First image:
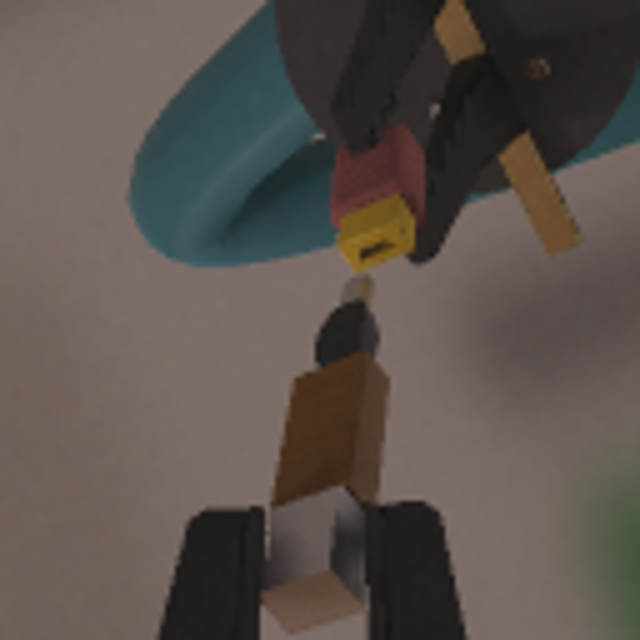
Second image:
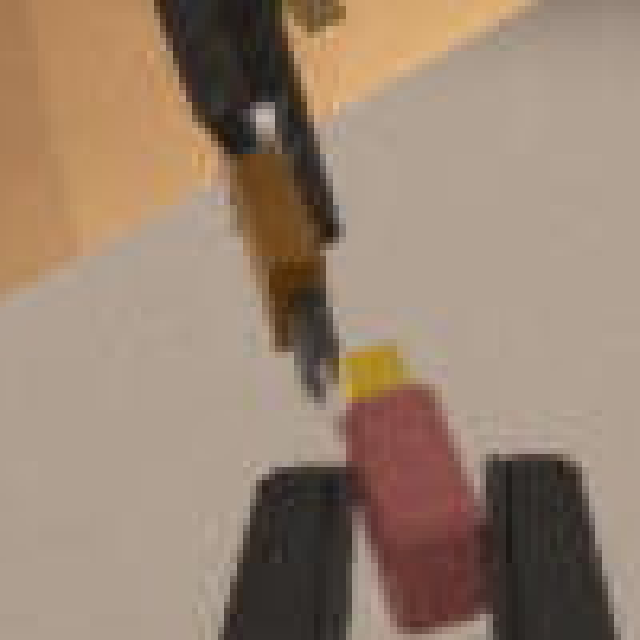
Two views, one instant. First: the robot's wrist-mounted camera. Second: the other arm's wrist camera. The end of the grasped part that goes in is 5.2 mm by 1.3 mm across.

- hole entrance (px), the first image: (376, 249)
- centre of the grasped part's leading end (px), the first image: (356, 279)
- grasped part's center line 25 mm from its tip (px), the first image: (337, 409)
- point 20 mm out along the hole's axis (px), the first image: (371, 345)
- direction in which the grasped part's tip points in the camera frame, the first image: [0.08, -0.56, 0.82]
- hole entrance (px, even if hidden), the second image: (371, 383)
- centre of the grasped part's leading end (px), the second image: (342, 428)
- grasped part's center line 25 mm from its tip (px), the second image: (291, 276)
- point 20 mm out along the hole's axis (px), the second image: (324, 253)
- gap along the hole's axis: 0.3 mm
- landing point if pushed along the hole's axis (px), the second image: (342, 429)
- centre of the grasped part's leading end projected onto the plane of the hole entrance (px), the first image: (356, 278)

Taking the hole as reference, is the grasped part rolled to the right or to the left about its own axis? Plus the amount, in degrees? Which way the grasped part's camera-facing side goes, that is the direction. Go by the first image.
Unclear from this view: somewhere between 10 deg left and 21 deg right. I'd look again from closer, or from another side.

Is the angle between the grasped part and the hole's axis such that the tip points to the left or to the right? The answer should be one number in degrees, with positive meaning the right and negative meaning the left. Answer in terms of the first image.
+3

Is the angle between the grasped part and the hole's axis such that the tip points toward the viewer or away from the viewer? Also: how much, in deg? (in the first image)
2 deg toward

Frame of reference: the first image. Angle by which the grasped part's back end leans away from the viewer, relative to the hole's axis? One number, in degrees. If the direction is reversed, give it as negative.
+2

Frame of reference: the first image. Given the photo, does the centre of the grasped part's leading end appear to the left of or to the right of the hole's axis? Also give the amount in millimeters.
2.5 mm left

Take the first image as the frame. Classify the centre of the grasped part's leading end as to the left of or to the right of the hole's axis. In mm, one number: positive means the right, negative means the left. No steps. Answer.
-2.5

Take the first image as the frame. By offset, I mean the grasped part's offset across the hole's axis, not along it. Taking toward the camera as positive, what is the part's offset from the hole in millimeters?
-5.1 mm

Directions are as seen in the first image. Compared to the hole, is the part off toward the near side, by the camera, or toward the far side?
Toward the far side, 5.1 mm.

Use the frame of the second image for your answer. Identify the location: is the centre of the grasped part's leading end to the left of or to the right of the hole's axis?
left

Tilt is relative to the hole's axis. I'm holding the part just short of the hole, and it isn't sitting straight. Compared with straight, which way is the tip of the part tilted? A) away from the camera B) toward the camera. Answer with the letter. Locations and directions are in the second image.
B

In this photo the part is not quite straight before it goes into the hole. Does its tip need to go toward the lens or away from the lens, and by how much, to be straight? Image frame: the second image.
Away from the lens, 3°
